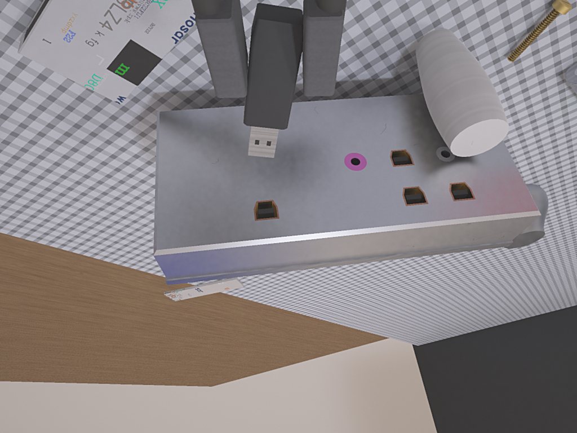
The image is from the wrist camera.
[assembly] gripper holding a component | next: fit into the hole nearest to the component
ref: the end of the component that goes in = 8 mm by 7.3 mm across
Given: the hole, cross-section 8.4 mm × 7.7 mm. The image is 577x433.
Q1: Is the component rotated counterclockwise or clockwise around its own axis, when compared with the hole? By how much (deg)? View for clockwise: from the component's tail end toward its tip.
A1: Clockwise, 7°
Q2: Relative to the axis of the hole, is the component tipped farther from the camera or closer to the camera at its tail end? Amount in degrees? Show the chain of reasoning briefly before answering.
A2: If it were straight, the component would be seen about 39° from end-on
It's seen about 50° from end-on
Its tail end leans 50 - 39 = 11° farther from the camera, so its tip points closer to the camera
Answer: Farther, 11°
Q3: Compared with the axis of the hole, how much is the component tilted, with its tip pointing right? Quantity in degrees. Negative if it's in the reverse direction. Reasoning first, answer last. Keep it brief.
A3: Tip at (261, 149)
30 mm back along its center line: (273, 60)
If it were straight, that would be at (259, 72)
The difference has a component of 14.2 px right
At about 3.93 px/mm, that's 14.2 / 3.93 = 3.6 mm
Its tail end leans asin(3.6 / 30) = 7° that way, so its tip points left
Answer: -7
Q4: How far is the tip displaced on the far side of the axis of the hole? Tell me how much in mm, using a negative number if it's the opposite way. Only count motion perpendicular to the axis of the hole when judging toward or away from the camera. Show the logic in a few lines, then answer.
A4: Tip at (261, 149), hole at (265, 210)
Gap along the axis ≈ 39.2 mm
Pushed straight in, it lands at (262, 212)
Its miss has a component of 2.6 px closer to the camera
Scale that way ≈ 2.16 px/mm
Offset = 2.6 / 2.16 = 1.2 mm
Answer: -1.2
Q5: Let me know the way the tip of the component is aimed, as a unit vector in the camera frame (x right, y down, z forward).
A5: [-0.16, 0.64, 0.75]
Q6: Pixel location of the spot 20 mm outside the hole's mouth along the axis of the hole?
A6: (265, 181)
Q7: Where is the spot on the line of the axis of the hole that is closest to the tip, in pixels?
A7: (265, 146)
